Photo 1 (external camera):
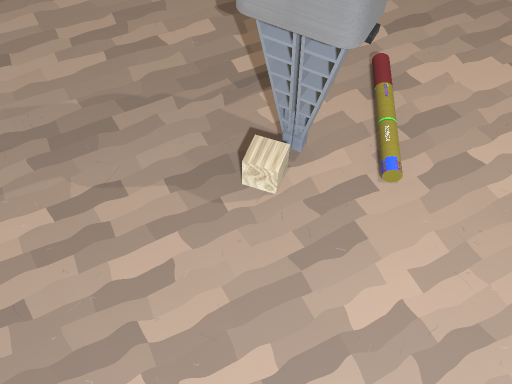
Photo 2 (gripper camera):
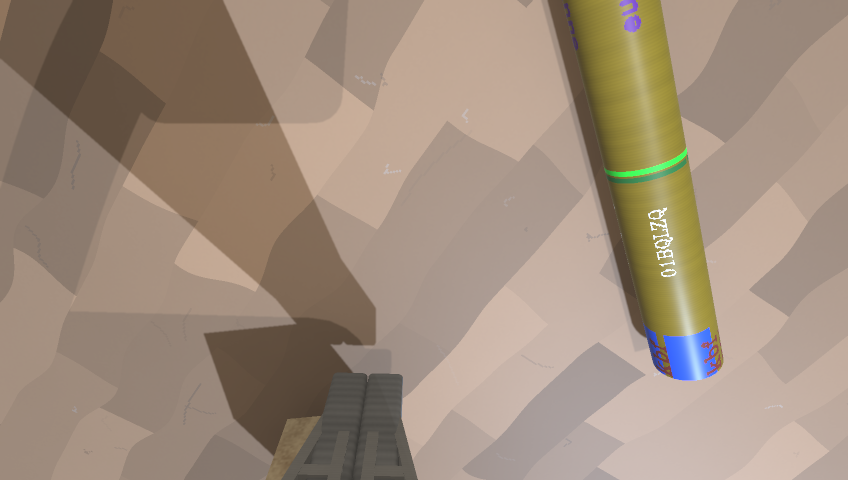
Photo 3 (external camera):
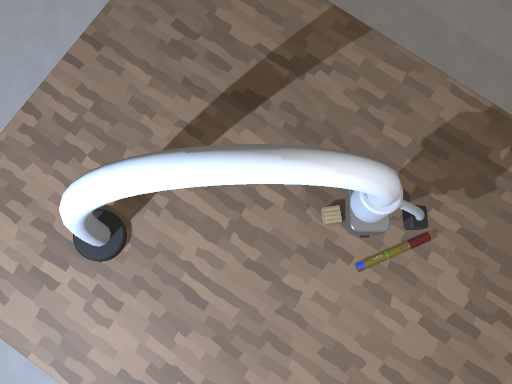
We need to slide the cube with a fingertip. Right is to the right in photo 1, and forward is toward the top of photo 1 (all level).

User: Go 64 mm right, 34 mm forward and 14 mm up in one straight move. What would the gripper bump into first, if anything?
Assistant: Nothing
